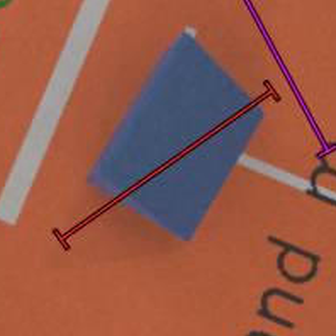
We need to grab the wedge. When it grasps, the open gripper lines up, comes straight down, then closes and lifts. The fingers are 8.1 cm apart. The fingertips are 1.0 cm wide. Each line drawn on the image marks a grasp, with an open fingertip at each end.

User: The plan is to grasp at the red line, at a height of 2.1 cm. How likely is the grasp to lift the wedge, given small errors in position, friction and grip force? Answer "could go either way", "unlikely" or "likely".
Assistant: unlikely
